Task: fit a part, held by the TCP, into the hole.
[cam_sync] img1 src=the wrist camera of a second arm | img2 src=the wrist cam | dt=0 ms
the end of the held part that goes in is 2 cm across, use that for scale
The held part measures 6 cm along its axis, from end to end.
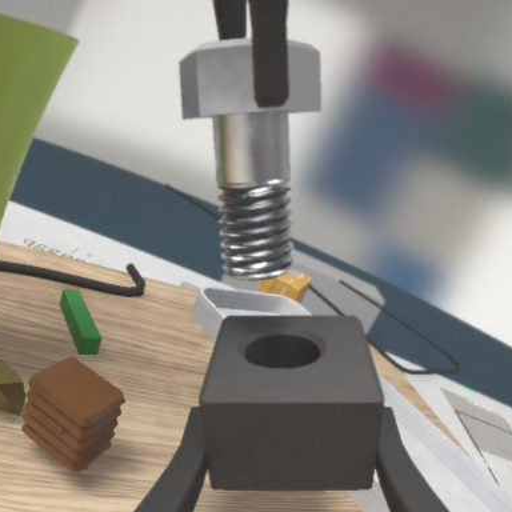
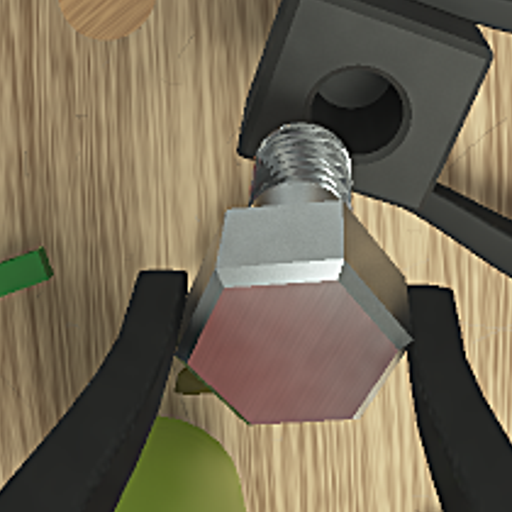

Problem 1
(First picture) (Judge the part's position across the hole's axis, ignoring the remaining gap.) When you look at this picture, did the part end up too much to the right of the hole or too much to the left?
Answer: left
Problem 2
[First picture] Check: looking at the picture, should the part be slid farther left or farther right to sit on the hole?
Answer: Farther right
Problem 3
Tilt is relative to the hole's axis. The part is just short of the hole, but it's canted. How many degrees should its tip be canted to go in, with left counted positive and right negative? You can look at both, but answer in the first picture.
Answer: +2°
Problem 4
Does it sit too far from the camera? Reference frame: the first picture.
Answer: Yes.
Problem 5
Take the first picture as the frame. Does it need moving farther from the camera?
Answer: No.
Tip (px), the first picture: [258, 269]
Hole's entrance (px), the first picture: [282, 346]
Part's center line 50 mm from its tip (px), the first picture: [249, 86]
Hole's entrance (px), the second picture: [357, 116]
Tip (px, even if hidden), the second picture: [302, 163]
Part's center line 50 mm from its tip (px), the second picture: [294, 314]
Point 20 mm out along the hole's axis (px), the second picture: [362, 155]
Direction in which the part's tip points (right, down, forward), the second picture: [0.04, -0.48, 0.88]
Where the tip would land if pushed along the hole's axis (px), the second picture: [303, 126]
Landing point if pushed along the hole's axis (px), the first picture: [260, 329]
